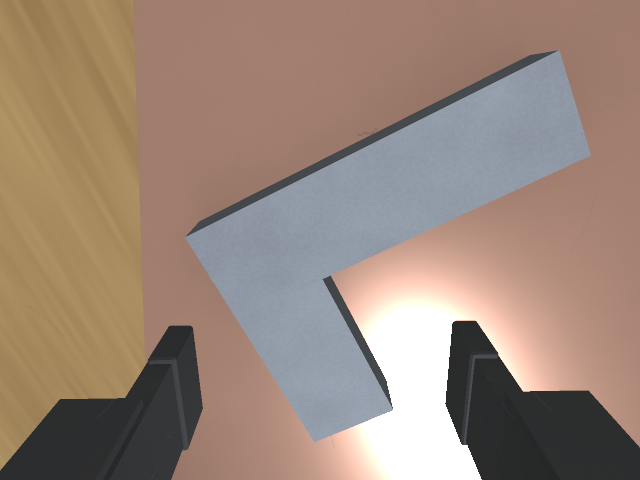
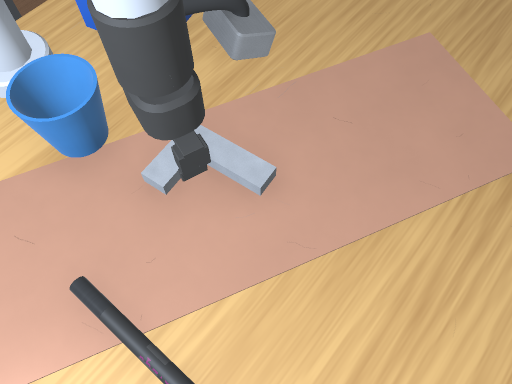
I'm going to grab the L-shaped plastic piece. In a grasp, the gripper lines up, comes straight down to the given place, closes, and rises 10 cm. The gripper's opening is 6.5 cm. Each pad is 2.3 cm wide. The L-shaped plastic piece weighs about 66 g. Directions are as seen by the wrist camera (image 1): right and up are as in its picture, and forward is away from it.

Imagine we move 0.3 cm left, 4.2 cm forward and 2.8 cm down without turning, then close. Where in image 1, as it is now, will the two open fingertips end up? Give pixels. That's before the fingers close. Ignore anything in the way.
(222, 412) and (404, 408)

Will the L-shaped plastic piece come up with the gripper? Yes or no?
Yes
